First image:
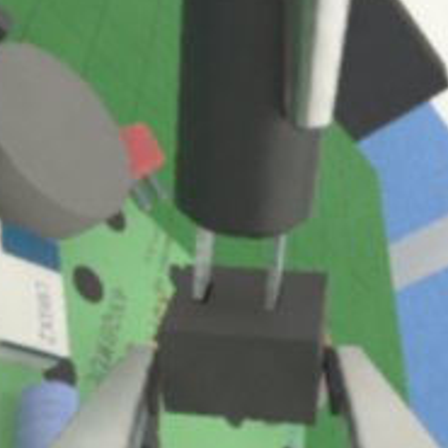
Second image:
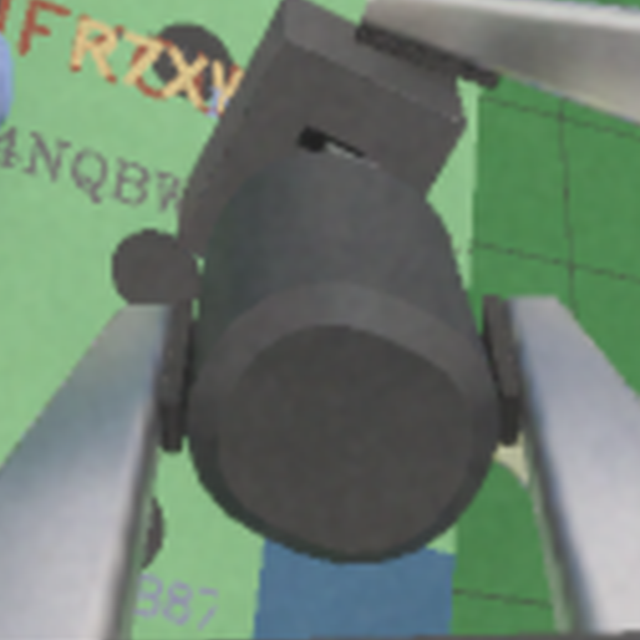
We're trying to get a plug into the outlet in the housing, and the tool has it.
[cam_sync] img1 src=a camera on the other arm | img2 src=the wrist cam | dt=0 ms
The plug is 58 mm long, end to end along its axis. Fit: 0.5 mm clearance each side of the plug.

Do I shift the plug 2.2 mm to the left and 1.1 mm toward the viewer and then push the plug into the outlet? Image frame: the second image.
Not yet. Tilt the plug's tail end 5° away from the viewer, pivoting on its tip. Then make that move, and guide it straight in.
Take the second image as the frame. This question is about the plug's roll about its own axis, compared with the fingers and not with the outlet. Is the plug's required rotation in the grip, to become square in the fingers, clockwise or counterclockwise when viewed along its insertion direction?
Counterclockwise
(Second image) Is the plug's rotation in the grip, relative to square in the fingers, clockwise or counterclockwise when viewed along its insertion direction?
Clockwise
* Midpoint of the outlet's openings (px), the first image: x=238, y=294
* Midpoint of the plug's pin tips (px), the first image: x=236, y=297
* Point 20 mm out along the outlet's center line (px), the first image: x=235, y=194
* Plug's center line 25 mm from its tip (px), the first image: x=247, y=166
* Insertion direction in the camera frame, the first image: [0.01, 0.87, 0.49]
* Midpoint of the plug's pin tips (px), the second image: x=323, y=208
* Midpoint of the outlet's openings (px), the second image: x=303, y=195
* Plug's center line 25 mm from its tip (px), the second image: x=331, y=289
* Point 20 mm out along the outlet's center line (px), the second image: x=303, y=274
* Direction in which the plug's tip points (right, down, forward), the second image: [-0.05, -0.23, 0.97]
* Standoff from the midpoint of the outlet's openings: 1.1 mm
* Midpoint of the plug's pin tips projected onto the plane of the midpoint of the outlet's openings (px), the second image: x=323, y=205
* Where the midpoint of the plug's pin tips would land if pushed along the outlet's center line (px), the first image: x=236, y=302
